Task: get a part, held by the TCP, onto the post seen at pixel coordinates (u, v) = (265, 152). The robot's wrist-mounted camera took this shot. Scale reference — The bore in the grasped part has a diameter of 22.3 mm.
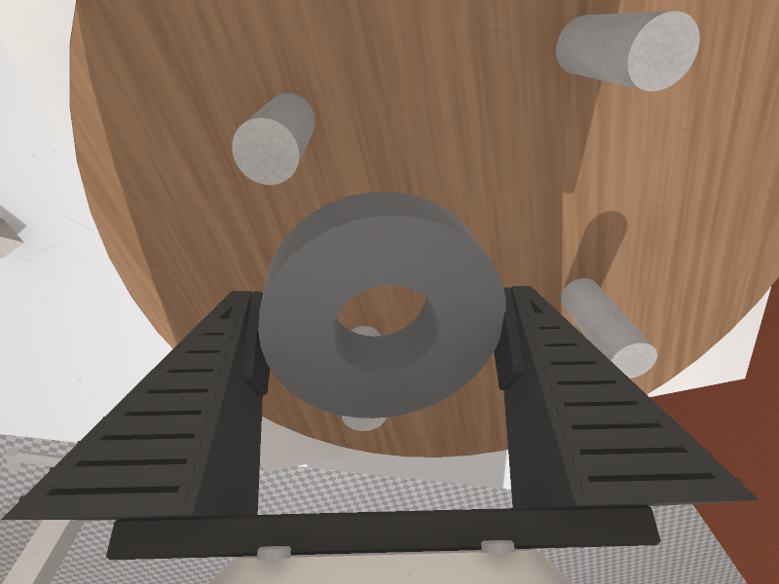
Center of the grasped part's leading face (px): (378, 297)
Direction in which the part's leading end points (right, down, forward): [-0.14, -0.53, 0.84]
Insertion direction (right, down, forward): [-0.05, -0.52, 0.85]
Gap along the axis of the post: 3.7 mm
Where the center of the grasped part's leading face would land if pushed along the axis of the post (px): (378, 289)

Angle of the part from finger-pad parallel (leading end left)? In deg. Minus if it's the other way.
7

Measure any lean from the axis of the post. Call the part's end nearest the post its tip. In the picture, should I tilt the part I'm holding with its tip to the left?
No

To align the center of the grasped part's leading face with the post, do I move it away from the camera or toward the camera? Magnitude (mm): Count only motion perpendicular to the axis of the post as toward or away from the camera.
Toward, 26.6 mm

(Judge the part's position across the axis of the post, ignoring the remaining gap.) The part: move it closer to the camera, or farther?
Closer

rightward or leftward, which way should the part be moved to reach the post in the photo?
leftward

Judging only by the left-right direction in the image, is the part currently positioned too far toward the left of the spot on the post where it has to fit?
No
